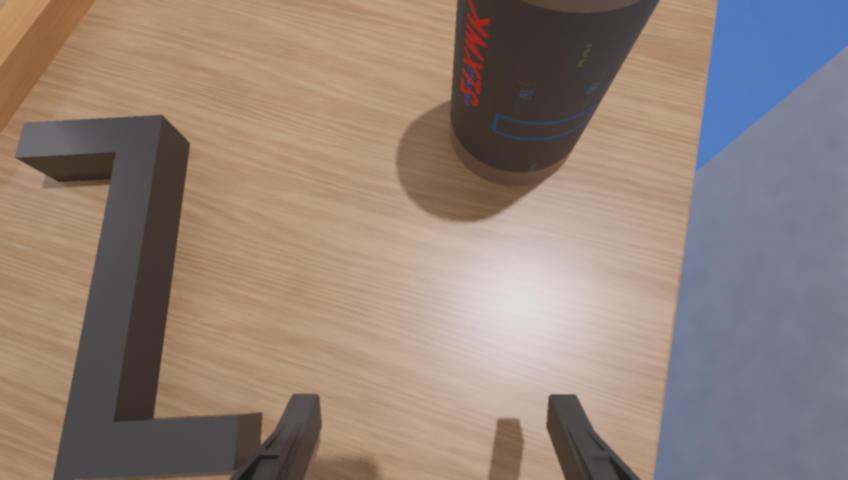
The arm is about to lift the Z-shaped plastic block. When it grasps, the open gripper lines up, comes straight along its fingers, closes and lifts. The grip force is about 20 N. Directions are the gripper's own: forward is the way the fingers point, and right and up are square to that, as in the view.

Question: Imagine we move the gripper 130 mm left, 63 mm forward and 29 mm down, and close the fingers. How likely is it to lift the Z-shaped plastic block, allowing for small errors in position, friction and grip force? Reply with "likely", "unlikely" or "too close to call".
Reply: unlikely

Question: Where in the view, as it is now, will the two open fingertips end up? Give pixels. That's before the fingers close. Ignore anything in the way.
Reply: [91, 378] and [241, 378]

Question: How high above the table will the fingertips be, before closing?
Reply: -21 mm
